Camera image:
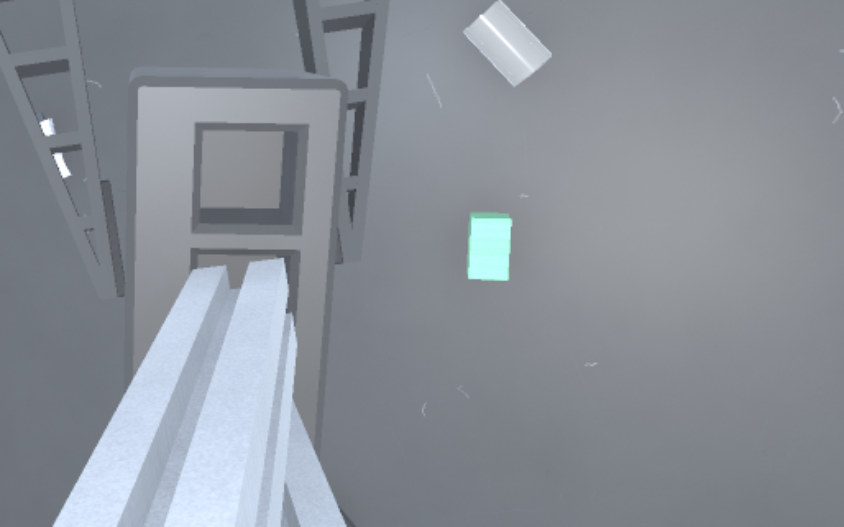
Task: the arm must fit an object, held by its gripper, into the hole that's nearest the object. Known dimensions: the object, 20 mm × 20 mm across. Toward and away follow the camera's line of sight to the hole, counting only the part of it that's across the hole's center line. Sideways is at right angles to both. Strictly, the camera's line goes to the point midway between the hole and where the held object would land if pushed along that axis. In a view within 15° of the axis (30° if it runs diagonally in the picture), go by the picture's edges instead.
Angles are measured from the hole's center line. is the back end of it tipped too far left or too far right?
left
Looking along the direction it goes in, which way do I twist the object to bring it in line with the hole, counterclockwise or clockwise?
Twist it 12° clockwise.
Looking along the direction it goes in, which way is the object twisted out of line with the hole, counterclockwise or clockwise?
It's twisted 12° counterclockwise out of line.
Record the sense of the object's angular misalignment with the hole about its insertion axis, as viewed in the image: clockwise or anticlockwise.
anticlockwise
